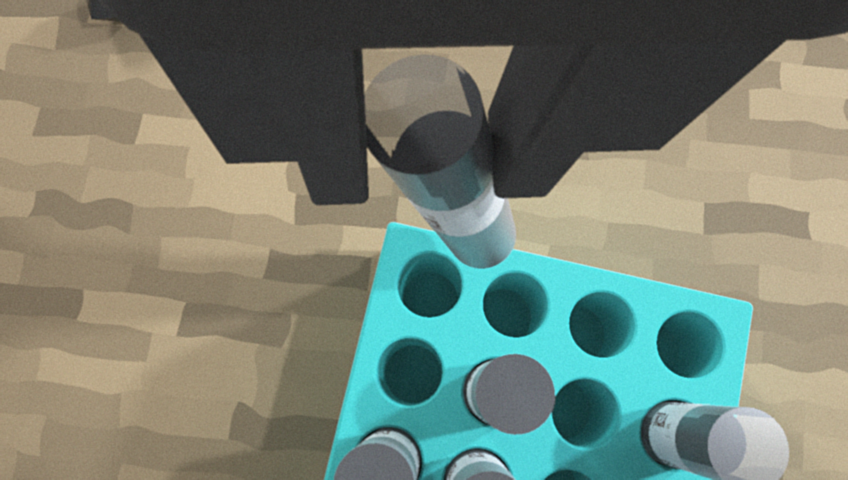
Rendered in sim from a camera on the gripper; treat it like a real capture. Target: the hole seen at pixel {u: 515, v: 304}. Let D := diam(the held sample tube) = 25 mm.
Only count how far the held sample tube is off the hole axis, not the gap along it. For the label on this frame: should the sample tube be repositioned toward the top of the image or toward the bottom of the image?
Bottom
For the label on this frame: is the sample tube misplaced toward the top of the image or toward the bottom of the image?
Top
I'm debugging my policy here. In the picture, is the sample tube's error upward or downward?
Upward
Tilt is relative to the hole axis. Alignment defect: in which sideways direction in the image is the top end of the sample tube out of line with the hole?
Left
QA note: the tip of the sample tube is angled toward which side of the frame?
Right
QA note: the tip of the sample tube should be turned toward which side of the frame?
Left
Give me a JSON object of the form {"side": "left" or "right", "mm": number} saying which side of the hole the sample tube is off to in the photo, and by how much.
{"side": "left", "mm": 16.4}
